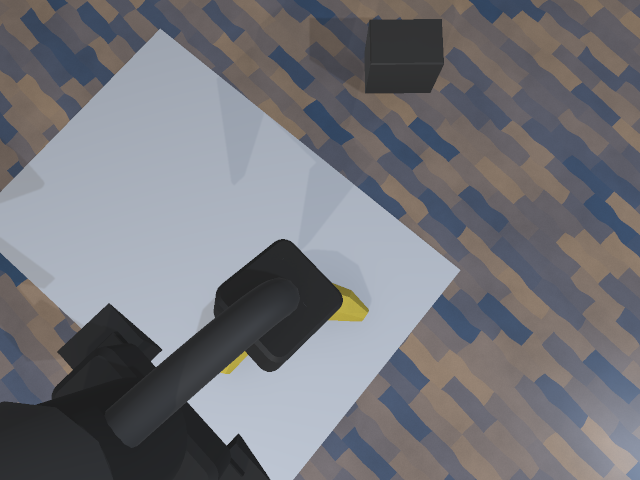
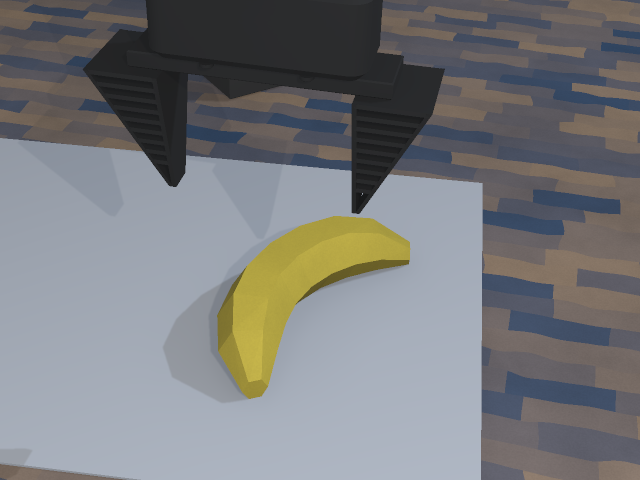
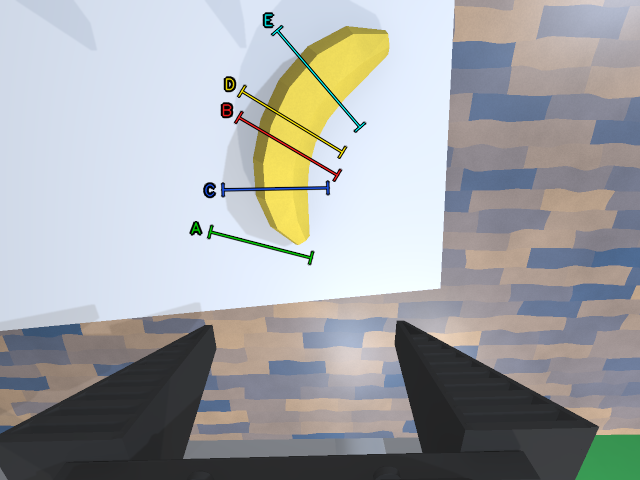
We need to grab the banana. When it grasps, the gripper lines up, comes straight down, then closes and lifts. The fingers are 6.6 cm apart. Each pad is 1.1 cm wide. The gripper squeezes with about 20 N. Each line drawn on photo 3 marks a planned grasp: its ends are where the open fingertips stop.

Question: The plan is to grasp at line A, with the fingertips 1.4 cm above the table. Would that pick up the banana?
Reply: No.
